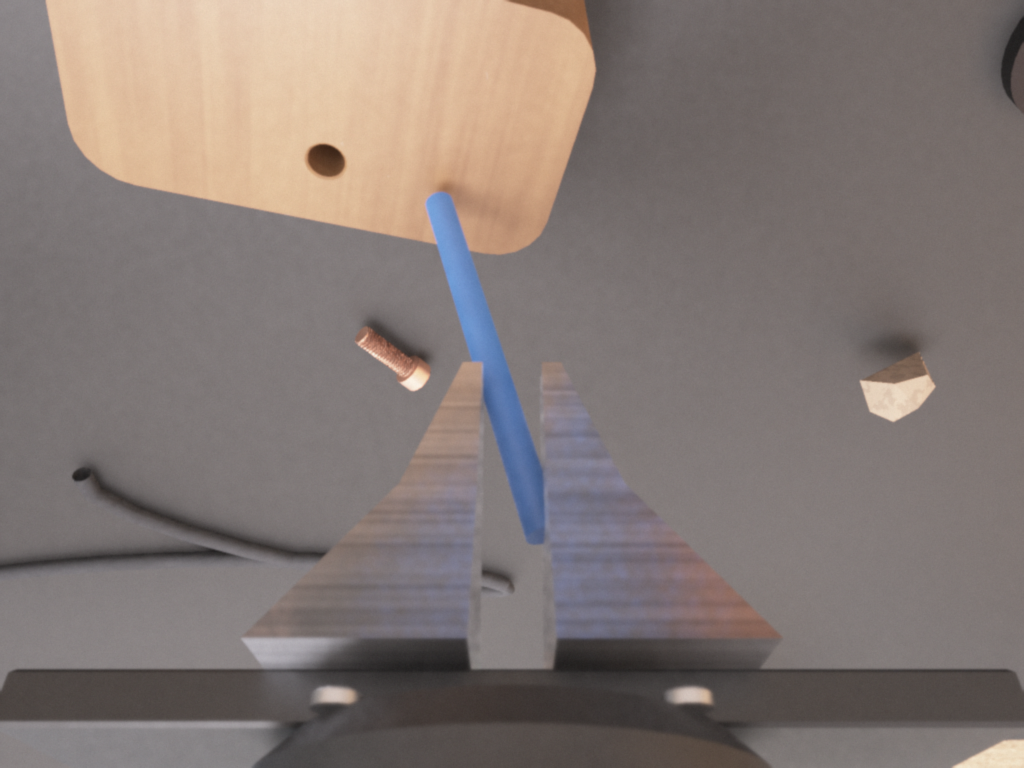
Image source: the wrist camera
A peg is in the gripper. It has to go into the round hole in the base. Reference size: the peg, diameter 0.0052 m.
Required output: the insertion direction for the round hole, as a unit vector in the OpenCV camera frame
[-0.01, -0.73, 0.68]
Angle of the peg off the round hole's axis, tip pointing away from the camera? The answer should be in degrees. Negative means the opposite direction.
-1.7
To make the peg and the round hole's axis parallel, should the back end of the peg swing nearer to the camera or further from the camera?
Nearer
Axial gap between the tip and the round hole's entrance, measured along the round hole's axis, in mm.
3.8 mm
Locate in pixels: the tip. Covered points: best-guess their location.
(439, 203)
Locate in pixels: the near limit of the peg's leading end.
(442, 192)
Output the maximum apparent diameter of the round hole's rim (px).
39
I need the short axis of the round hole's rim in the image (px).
31
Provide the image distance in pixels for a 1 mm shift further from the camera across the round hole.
4.7
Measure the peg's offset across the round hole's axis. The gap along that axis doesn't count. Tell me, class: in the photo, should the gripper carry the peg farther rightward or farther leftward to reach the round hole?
It should carry it farther leftward.
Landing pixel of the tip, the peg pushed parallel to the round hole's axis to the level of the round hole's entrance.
(440, 191)
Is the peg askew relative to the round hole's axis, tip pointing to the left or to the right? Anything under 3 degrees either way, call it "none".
Left
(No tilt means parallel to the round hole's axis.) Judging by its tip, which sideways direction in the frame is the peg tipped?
Left
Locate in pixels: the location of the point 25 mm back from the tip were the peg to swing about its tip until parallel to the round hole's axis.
(430, 289)
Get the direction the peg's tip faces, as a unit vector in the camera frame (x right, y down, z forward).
[-0.26, -0.77, 0.58]
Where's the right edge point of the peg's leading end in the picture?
(452, 204)
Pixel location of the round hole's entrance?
(325, 161)
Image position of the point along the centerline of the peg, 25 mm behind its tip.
(469, 297)
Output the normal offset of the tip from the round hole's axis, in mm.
21.7
